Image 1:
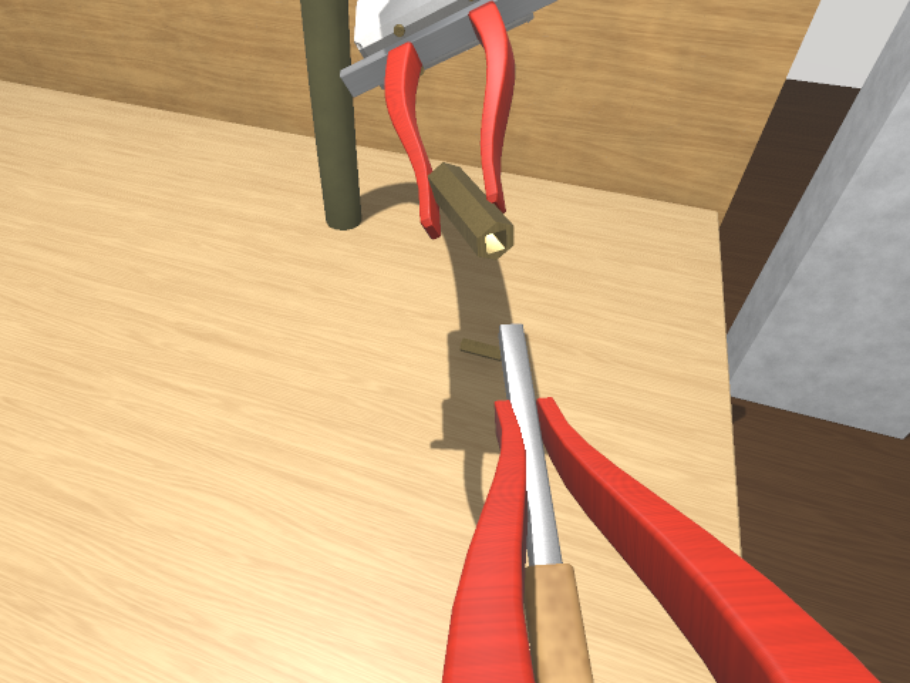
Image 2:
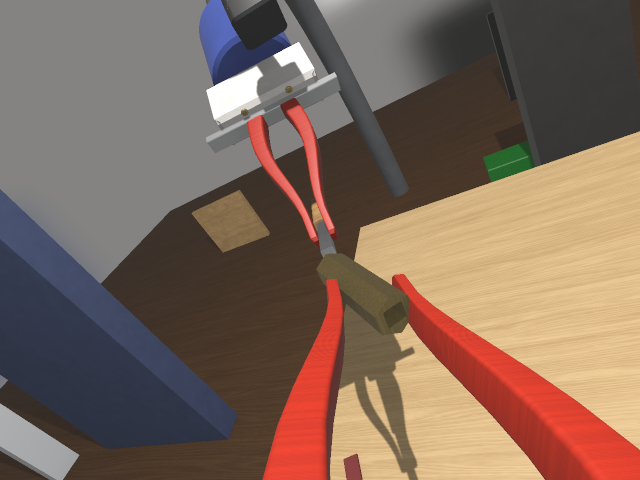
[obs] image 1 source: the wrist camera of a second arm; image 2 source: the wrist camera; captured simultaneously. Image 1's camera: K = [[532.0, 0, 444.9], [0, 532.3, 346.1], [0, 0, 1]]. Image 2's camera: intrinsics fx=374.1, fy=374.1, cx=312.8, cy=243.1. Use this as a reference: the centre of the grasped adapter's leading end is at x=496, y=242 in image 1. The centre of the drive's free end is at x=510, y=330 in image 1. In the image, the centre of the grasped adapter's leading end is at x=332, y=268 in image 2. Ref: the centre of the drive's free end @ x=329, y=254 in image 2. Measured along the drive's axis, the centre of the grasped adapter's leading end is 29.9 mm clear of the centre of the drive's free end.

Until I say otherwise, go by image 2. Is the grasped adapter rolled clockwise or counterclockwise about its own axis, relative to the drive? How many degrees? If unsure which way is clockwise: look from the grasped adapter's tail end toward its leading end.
clockwise, 1°

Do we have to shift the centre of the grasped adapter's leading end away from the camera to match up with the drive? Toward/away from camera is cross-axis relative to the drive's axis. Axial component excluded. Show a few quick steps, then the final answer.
Image 2: leading end at x=332, y=268, drive at x=329, y=254
Image 1: leading end at x=496, y=242, drive at x=510, y=330
Let g be the gap along the axis, d the offset away from image 2's camera, and s the offset to the right in image 2
s ≈ -0.1 mm
In image 2 it looks 5.5 mm out along the axis: 0.3 g + 0.95 d = 5.5
In image 1 it looks 26.7 mm out along the axis: 0.83 g - 0.56 d - 0.05 s = 26.7
Solving: g = 29.7 mm, d = -3.6 mm
Final answer: yes

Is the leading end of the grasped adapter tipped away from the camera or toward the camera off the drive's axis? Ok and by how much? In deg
toward, 7°

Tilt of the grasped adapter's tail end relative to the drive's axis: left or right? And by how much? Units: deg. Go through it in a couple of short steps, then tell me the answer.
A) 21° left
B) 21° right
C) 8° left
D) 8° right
Leading end at x=332, y=268
30 mm back along its center line: x=373, y=299
If it were straight, that would be at x=338, y=299
The difference has a component of 34.3 px right
At about 3.17 px/mm, that's 34.3 / 3.17 = 10.8 mm
Its tail end leans asin(10.8 / 30) = 21° that way, so its leading end points left
Final answer: B

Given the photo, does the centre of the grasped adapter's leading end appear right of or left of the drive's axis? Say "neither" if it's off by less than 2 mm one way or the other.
neither
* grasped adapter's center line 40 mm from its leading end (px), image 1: x=446, y=182
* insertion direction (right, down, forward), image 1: [0.06, 0.83, -0.55]
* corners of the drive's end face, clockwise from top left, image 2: x=320, y=251, x=332, y=245, x=338, y=257, x=325, y=262
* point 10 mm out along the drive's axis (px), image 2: x=330, y=260
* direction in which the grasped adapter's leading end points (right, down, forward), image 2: [-0.40, -0.27, 0.88]
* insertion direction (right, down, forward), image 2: [-0.02, -0.26, 0.96]
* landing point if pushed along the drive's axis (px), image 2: x=327, y=247
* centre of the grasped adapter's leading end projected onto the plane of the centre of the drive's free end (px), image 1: x=508, y=323

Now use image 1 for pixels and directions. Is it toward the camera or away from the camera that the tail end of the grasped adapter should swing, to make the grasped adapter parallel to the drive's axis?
toward

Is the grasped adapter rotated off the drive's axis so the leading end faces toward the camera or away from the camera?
toward

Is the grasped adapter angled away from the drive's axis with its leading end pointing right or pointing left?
right

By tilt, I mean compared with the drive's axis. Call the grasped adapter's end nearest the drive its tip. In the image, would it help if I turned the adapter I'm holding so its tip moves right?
No
